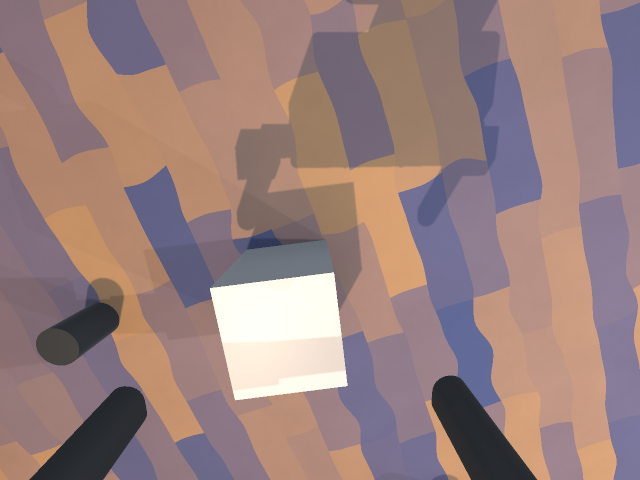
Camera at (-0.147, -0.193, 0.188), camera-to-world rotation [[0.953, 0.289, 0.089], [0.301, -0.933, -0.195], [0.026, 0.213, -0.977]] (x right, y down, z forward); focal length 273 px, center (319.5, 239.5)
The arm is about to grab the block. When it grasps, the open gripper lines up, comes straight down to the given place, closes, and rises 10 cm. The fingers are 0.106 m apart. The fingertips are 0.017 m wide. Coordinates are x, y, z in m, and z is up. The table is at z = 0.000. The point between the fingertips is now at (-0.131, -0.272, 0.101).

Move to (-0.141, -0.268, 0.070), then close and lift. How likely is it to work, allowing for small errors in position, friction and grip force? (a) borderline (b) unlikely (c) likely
a

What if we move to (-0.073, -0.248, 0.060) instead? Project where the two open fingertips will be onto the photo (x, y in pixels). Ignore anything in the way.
(313, 329) and (514, 323)

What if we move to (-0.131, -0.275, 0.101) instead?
(145, 412) and (427, 402)

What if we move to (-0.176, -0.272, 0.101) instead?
(17, 373) and (316, 364)

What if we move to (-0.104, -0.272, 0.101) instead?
(218, 420) and (494, 410)
